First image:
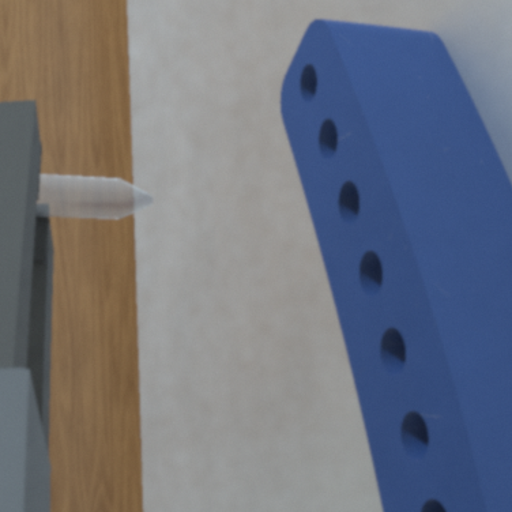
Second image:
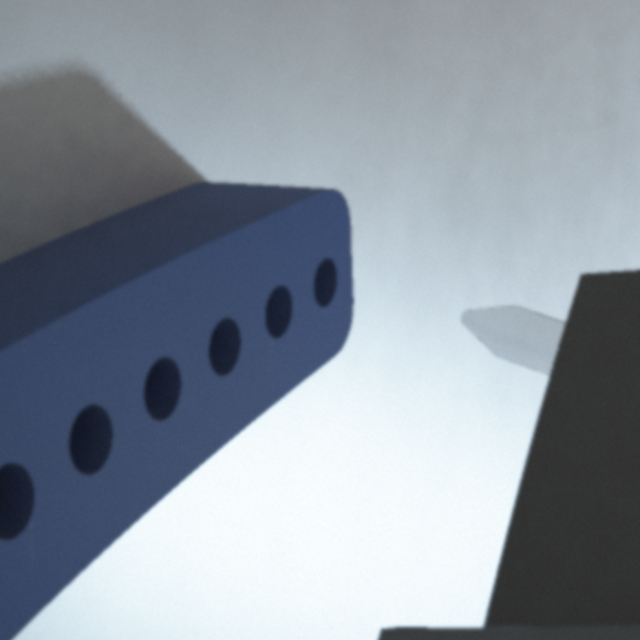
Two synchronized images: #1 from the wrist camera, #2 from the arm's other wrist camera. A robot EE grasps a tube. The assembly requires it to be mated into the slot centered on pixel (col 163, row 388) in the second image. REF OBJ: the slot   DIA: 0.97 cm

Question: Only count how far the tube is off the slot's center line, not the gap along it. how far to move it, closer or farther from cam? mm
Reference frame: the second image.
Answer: closer, 18.0 mm
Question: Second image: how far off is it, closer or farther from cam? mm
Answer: farther, 18.0 mm
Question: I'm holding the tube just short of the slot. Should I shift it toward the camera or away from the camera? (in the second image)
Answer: I should shift it toward the camera.
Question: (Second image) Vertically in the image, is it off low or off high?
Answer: High
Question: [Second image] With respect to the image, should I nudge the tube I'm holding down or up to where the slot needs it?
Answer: down
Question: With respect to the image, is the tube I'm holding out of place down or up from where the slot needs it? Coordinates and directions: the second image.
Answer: up
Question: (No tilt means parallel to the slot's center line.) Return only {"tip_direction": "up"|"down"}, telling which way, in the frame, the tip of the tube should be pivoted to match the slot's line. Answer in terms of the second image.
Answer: {"tip_direction": "down"}
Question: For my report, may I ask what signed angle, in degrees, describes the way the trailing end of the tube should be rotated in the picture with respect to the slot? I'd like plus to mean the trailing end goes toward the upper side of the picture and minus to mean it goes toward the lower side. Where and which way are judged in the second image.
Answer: +11°
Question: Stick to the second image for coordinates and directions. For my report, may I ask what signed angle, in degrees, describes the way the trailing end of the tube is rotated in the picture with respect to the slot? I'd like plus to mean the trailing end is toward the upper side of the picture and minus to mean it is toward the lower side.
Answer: -11°
